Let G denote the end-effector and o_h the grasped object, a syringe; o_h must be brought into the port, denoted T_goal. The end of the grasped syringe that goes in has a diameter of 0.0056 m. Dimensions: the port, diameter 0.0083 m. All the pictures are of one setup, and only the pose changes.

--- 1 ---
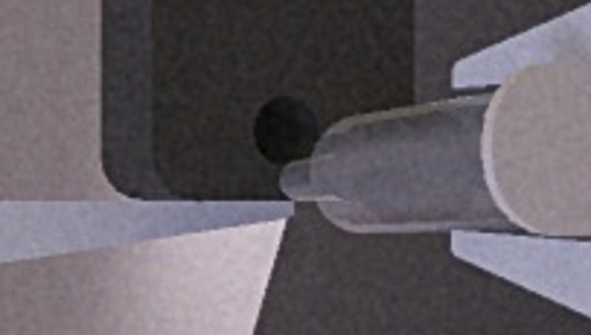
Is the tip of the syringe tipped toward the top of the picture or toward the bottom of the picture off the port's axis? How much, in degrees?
2° down

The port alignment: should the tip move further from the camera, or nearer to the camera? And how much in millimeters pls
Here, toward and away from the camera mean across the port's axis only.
0.6 mm further
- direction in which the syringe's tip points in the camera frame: [-0.34, 0.01, 0.94]
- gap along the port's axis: 4.2 mm

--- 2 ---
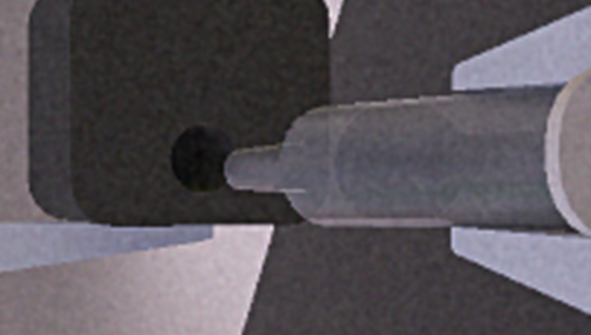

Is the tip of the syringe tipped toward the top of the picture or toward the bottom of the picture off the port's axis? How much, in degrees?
2° down

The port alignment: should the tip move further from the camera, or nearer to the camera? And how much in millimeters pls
0.7 mm further
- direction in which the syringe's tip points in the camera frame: [-0.50, -0.01, 0.87]
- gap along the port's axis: 14.6 mm

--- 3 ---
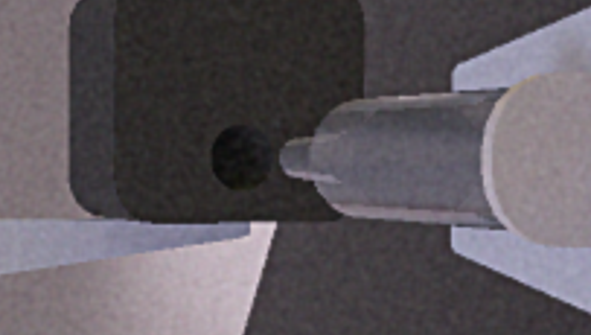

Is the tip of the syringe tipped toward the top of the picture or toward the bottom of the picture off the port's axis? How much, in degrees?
0°

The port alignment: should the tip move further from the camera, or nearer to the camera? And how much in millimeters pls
0.0 mm
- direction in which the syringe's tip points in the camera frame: [-0.34, -0.04, 0.94]
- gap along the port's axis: 17.6 mm

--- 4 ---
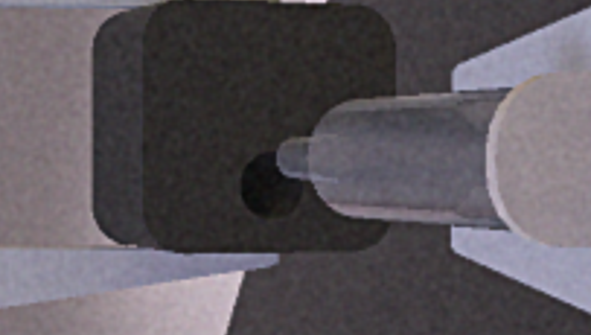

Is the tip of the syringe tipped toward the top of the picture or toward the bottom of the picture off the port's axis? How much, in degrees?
0°

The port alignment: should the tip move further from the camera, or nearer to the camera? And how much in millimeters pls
2.3 mm further
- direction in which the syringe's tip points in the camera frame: [-0.35, -0.04, 0.94]
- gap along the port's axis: 11.8 mm
